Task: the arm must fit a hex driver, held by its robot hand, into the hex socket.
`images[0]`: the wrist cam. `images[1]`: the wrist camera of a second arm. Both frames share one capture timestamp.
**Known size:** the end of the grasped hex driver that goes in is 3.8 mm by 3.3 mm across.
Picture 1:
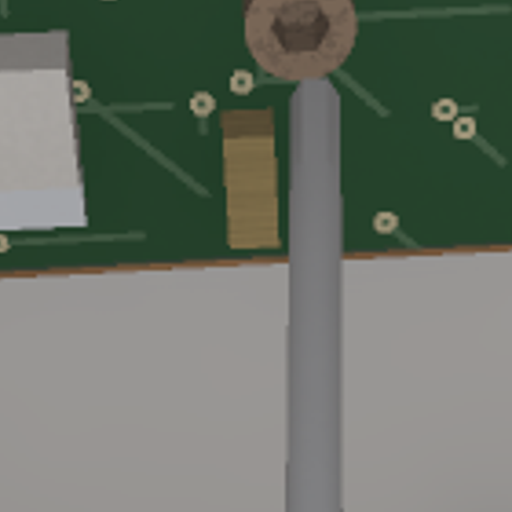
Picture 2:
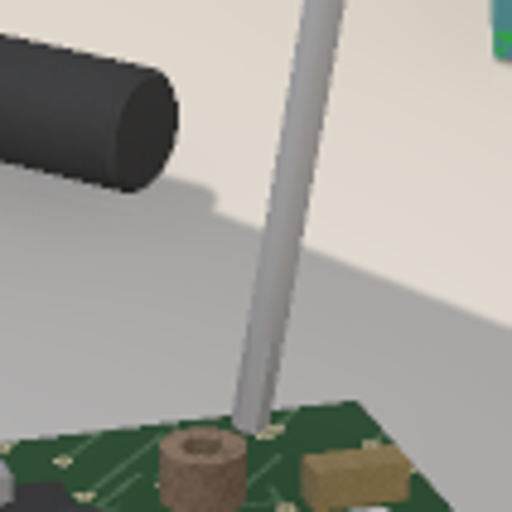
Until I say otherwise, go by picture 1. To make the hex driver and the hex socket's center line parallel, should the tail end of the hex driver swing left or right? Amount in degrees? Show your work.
Leading end at [315, 95]
30 mm back along its center line: [314, 367]
If it were straight, that would be at [340, 321]
The difference has a component of 30.8 px left
At about 14.64 px/mm, that's 30.8 / 14.64 = 2.1 mm
Its tail end leans asin(2.1 / 30) = 4° that way, so its leading end points right
=> Right, 4 degrees

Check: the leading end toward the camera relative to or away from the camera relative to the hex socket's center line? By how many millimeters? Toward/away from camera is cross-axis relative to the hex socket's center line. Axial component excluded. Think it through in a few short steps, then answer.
Picture 1: leading end at [315, 95], hex socket at [300, 28]
Picture 2: leading end at [249, 427], hex socket at [203, 445]
Let g be the gap along the axis, d the offset away from picture 1's camera, and s the offset to the right in picture 1
s ≈ 0.6 mm
In picture 1 it looks 4.8 mm out along the axis: 0.45 g + 0.89 d = 4.8
In picture 2 it looks 1.8 mm out along the axis: 0.9 g + 0.16 d + 0.39 s = 1.8
Solving: g = 0.9 mm, d = 5.0 mm
=> Away, 5.0 mm

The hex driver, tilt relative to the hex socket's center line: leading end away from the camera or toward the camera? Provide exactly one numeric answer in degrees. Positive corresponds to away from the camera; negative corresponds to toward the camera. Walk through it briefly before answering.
Leading end at [315, 95]
30 mm back along its center line: [314, 367]
If it were straight, that would be at [340, 321]
The difference has a component of 45.0 px away from the camera
At about 12.55 px/mm, that's 45.0 / 12.55 = 3.6 mm
Its tail end leans asin(3.6 / 30) = 7° that way, so its leading end points toward the camera
=> -7

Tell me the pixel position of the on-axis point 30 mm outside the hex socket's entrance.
[324, 250]

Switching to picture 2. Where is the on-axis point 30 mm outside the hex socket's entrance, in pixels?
[207, 151]

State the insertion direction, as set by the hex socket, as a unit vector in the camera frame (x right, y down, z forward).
[-0.07, 0.91, 0.40]

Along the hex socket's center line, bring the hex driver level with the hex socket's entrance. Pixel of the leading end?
[248, 435]

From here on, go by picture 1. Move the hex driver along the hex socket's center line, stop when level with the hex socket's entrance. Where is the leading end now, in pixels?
[315, 89]
